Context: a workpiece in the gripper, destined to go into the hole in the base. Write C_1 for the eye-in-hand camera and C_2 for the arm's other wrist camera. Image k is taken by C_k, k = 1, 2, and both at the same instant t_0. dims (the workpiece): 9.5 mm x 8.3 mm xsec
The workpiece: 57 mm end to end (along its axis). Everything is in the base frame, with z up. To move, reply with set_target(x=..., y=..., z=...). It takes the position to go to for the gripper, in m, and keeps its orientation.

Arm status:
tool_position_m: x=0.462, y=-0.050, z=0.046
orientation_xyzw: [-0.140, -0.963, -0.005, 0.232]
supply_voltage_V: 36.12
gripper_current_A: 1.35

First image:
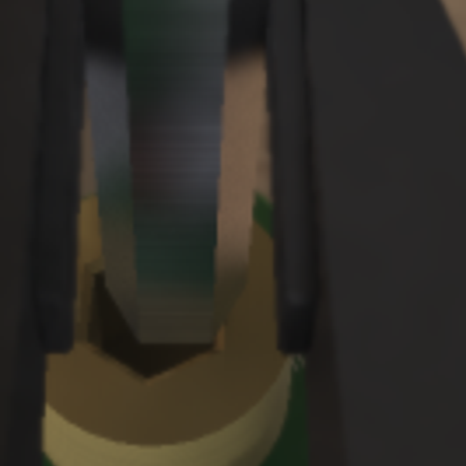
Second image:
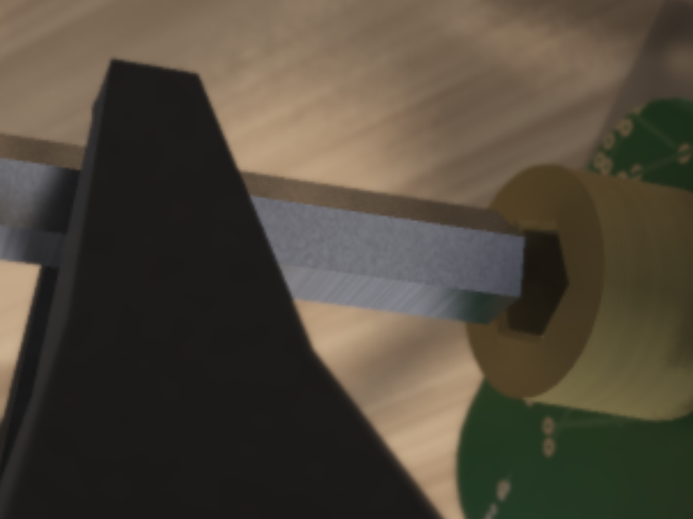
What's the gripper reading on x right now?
0.462
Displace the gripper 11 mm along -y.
set_target(x=0.462, y=-0.061, z=0.046)
